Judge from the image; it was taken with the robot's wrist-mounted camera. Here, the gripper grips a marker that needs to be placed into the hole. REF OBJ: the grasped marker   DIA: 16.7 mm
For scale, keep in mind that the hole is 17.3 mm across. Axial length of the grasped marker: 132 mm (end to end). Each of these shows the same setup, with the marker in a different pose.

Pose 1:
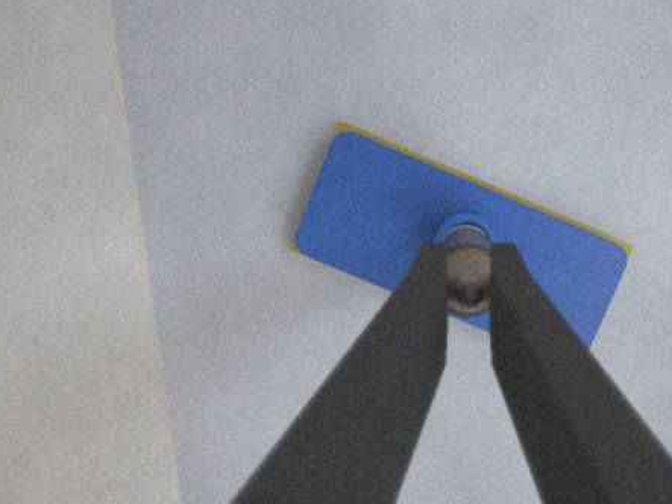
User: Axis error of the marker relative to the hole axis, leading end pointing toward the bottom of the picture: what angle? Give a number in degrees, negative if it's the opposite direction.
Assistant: 0
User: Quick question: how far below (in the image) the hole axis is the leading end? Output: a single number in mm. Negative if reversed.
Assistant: -0.1
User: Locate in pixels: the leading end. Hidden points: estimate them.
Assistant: (465, 249)
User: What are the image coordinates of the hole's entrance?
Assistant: (466, 244)

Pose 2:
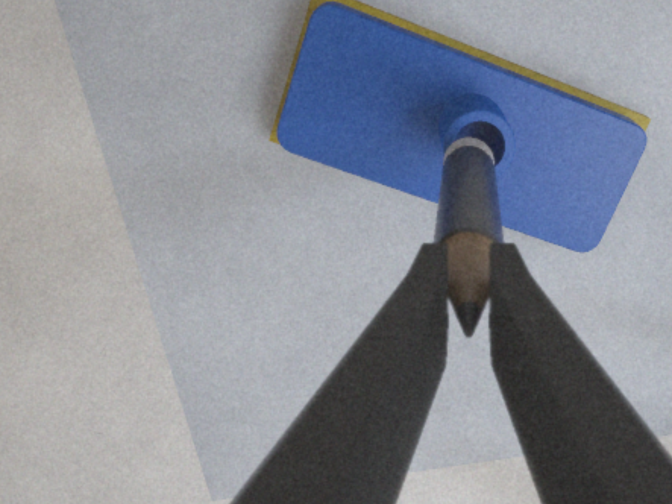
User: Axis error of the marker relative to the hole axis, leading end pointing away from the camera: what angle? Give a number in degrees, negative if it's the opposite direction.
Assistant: +4
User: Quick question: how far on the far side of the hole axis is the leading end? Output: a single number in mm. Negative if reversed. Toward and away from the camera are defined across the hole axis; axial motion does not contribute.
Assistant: +3.3
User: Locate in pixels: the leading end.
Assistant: (468, 162)
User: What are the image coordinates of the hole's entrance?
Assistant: (479, 147)

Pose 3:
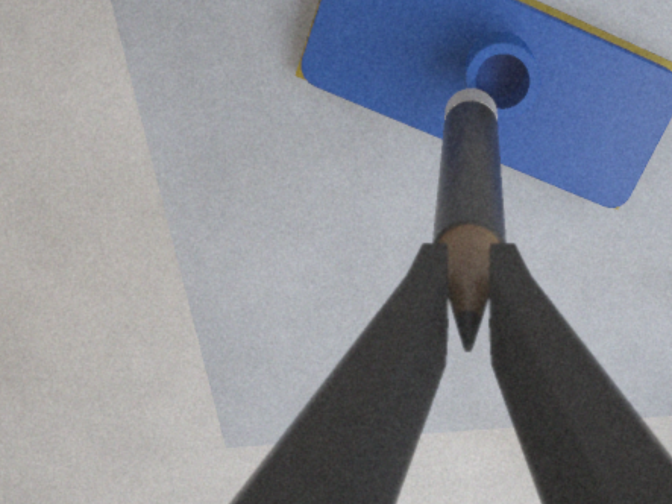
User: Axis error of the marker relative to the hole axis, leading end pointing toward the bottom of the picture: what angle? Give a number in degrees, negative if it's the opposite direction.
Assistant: -6
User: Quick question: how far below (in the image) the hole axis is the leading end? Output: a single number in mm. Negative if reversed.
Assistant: +9.8
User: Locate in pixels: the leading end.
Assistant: (471, 113)
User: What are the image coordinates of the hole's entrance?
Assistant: (502, 81)

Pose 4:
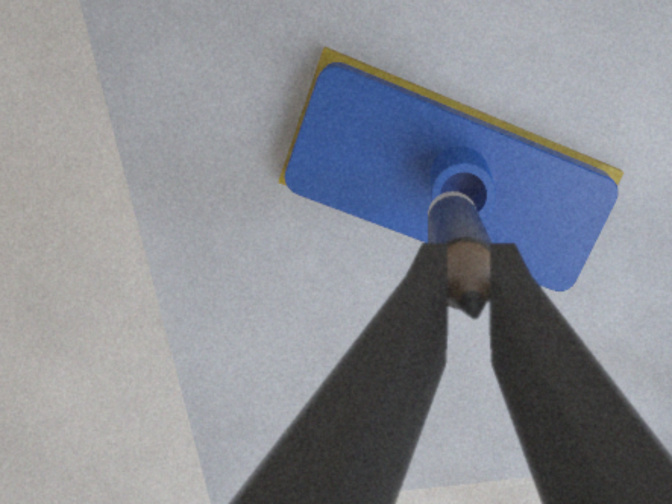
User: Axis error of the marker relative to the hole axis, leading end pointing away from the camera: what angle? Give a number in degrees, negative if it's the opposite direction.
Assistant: +10
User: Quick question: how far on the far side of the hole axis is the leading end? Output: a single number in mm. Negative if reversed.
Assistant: -1.4
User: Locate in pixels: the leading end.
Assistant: (452, 216)
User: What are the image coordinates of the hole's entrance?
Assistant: (463, 195)

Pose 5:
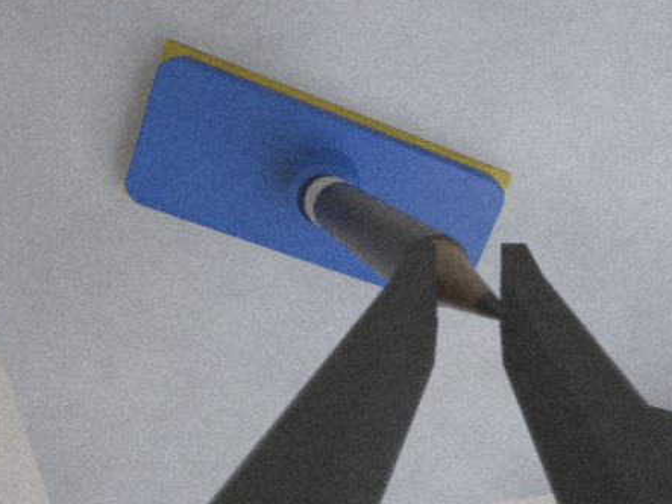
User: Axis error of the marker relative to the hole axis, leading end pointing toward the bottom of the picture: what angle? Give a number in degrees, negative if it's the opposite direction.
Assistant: +4
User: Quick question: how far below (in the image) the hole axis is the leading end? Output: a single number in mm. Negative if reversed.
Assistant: -0.1
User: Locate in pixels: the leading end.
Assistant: (329, 201)
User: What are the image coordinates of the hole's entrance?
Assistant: (323, 200)

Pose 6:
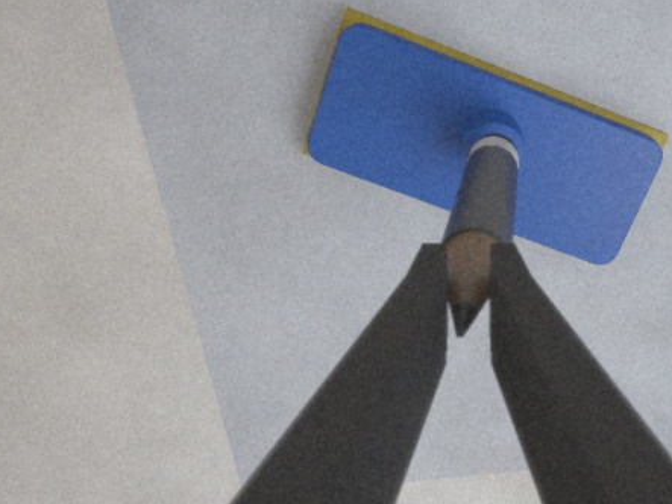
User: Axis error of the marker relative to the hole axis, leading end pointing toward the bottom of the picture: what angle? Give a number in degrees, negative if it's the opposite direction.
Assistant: 0
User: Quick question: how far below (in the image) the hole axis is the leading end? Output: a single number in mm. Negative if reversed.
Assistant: -1.7
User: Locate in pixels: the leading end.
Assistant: (493, 161)
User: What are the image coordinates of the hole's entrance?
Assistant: (493, 158)
